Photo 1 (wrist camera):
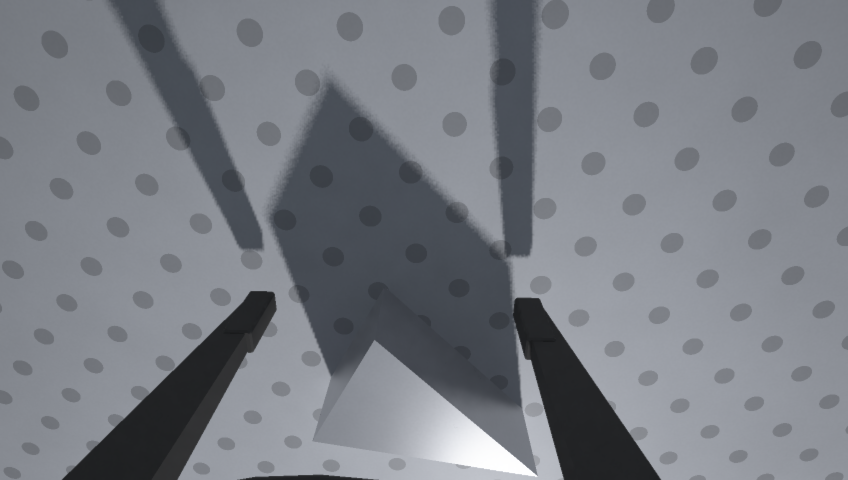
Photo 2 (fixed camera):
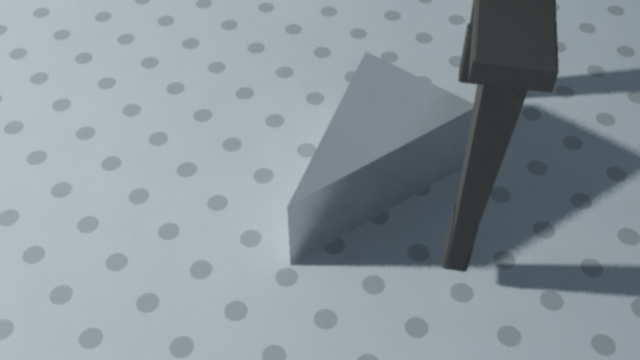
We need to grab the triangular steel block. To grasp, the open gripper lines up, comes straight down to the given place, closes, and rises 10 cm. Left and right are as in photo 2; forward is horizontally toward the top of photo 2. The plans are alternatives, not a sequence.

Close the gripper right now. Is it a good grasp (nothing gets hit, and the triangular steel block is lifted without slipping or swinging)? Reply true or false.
false

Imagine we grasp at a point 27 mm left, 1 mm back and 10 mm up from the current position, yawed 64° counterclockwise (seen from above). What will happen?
It's held firmly, and lifts cleanly.

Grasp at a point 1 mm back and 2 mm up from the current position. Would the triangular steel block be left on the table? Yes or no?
Yes

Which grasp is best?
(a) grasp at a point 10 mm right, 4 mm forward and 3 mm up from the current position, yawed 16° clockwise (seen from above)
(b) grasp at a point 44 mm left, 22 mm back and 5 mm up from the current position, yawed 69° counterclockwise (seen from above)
(b)

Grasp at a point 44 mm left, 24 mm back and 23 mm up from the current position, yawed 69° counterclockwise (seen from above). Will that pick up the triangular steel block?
No

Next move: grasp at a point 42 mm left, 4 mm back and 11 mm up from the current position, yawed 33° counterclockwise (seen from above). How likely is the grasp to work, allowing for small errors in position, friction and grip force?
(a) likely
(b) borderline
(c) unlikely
a
